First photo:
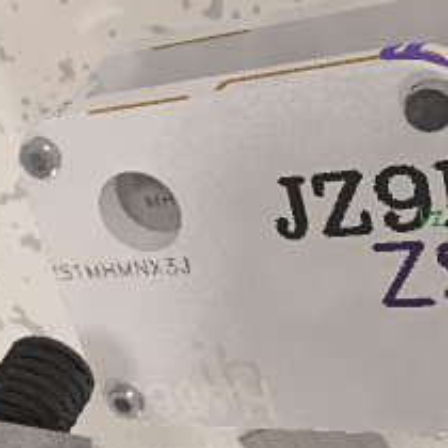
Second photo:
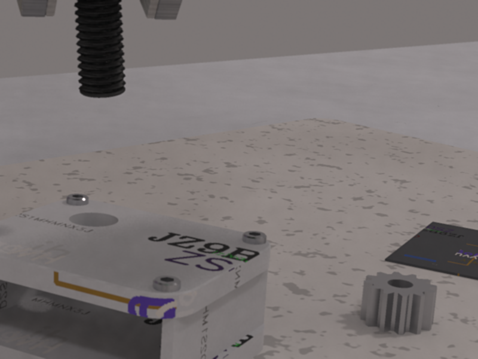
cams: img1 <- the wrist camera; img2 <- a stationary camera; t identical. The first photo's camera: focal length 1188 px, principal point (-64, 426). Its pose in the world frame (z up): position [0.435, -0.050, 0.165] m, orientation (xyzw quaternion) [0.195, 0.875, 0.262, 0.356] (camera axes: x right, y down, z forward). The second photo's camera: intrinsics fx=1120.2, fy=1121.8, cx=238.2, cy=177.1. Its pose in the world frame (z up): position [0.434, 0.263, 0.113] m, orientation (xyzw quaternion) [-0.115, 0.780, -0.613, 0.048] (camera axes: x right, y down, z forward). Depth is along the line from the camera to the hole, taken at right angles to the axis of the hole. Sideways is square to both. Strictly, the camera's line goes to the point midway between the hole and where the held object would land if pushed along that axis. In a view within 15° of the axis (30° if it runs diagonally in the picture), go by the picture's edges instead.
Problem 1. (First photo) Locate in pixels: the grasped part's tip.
(53, 368)

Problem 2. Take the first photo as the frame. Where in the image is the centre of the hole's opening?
(139, 212)

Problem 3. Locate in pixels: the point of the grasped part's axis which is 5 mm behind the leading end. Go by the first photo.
(35, 395)

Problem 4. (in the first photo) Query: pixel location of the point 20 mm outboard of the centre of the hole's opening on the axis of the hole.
(76, 286)

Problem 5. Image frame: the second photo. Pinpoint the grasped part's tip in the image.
(102, 91)

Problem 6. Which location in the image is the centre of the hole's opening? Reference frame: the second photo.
(93, 219)

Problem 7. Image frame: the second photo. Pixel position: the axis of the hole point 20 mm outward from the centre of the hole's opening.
(96, 145)

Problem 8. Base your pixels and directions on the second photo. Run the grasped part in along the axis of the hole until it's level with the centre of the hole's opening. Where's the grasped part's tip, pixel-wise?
(97, 224)

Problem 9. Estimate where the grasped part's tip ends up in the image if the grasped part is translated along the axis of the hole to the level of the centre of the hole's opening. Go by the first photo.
(165, 229)

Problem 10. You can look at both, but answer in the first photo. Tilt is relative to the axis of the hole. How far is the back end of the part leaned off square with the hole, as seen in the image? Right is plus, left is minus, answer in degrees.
6°

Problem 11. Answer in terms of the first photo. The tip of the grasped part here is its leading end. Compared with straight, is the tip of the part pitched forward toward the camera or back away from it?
The tip is pitched forward toward the camera.

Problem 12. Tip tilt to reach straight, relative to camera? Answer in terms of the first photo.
6° away from the camera.

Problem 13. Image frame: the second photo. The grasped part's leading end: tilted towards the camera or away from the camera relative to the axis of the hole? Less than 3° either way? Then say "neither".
away
